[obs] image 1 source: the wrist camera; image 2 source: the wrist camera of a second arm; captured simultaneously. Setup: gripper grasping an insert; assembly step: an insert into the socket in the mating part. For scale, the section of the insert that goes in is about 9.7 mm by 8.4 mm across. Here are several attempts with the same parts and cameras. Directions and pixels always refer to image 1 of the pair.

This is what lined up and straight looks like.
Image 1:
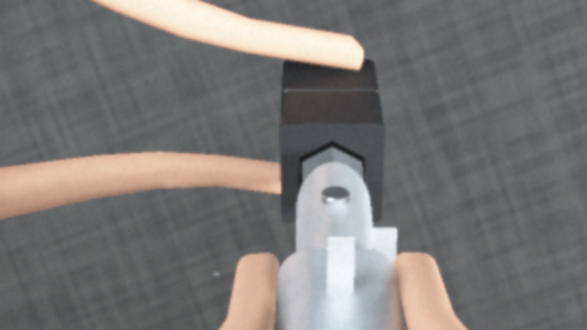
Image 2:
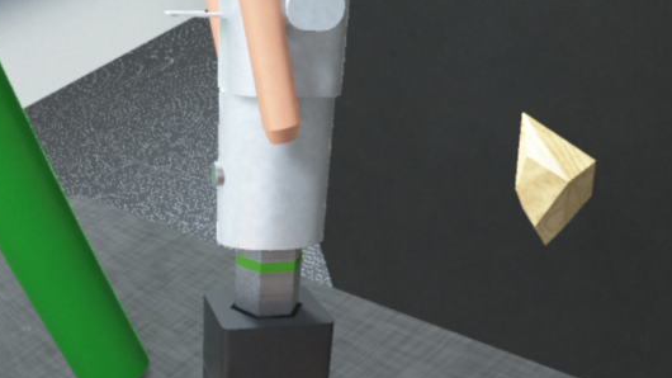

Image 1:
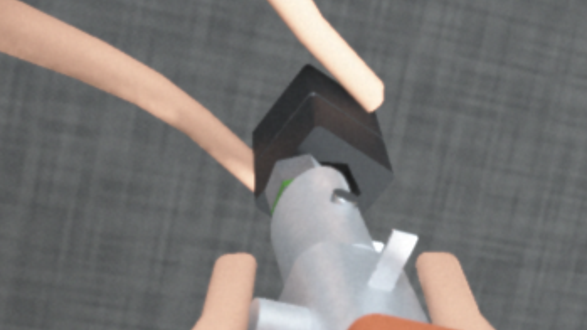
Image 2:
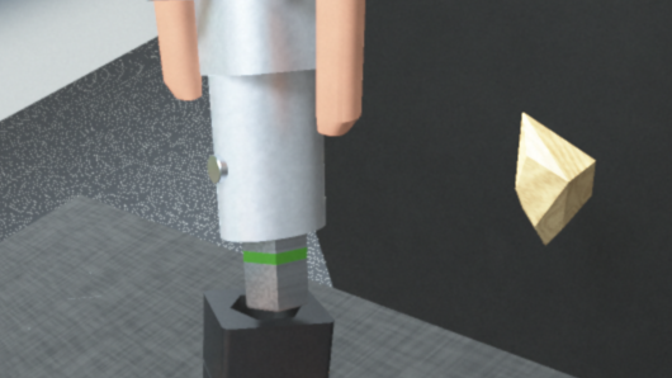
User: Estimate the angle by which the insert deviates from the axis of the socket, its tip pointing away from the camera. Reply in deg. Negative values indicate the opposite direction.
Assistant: 0

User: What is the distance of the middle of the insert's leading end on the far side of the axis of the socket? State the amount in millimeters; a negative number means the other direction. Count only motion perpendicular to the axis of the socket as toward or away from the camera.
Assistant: -3.7

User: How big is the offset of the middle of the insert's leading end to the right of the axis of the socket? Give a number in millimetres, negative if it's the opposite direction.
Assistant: -3.7
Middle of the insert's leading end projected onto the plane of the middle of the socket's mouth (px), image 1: (296, 172)

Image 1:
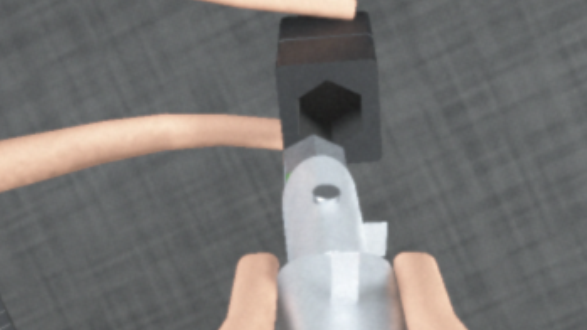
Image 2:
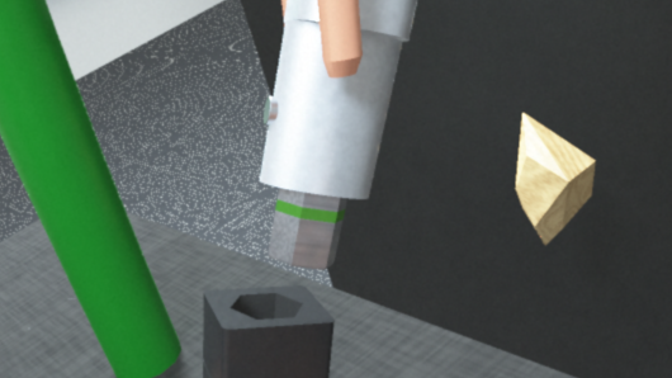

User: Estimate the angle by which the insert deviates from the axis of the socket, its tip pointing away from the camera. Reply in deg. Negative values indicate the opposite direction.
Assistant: -8

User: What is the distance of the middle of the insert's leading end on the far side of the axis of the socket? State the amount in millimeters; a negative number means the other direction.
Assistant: 3.9

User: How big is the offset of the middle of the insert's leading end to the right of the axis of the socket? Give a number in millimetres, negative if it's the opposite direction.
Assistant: -2.6
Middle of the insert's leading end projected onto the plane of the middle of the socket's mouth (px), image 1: (312, 139)

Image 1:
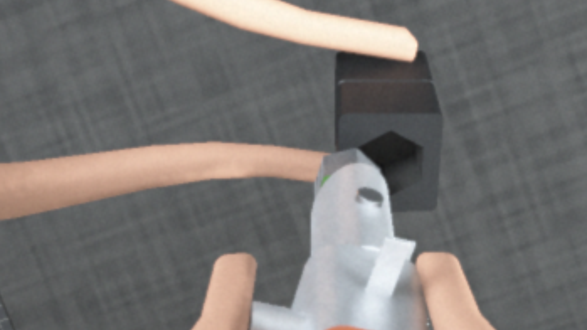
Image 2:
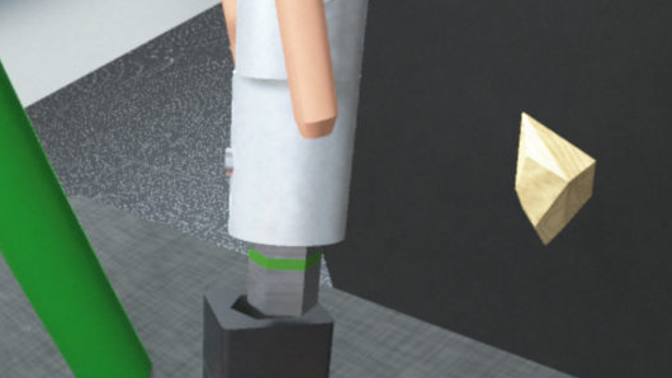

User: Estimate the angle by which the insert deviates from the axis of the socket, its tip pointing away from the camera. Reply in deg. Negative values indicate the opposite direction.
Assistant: 0

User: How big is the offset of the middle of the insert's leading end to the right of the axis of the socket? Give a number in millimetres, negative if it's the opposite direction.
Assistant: -6.3
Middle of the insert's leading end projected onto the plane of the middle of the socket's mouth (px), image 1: (346, 166)

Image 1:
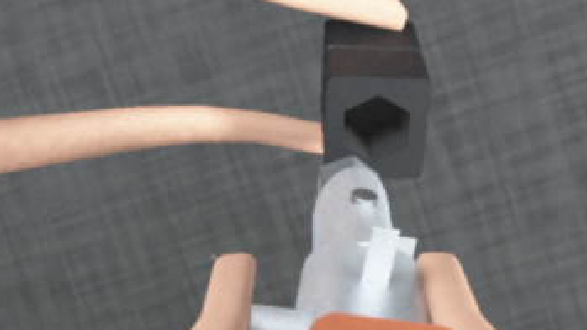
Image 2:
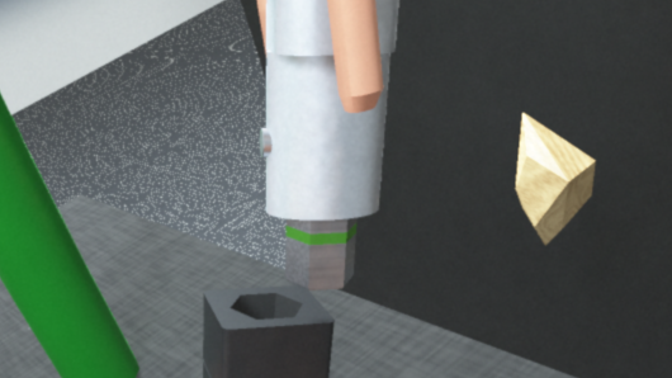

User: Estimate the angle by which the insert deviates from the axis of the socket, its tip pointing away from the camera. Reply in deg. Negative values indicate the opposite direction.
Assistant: 3

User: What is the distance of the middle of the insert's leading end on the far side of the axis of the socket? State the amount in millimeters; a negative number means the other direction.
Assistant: 5.4

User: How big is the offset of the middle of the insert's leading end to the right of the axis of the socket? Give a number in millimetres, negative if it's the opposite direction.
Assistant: -5.2
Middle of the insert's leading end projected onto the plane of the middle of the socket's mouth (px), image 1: (345, 166)
